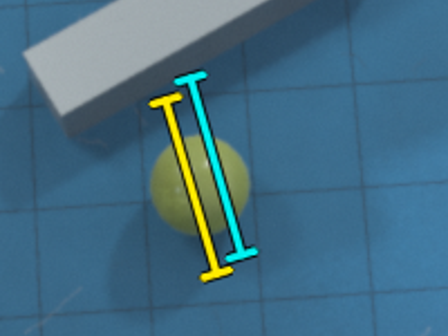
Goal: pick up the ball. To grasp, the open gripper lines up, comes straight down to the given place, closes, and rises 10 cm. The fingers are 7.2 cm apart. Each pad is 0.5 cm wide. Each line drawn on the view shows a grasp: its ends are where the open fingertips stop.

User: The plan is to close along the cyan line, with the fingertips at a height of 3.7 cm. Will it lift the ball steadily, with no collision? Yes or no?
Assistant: No
